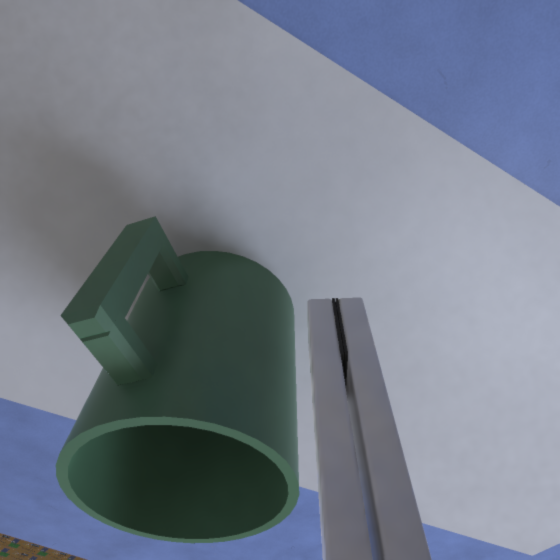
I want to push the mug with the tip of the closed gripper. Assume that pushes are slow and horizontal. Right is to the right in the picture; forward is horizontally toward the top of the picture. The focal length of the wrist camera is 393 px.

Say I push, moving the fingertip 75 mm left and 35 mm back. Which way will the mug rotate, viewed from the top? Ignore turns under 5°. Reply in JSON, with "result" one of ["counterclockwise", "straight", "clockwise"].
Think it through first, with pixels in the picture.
The push goes from (334, 319) to (93, 401).
In the picture, it goes mostly left.
The center of mass is at (199, 363). Projected to the push's height, it's at (183, 431).
The push's line passes above the center of mass.
Pushing left, above the center of mass, turns it counterclockwise.
Answer: {"result": "counterclockwise"}
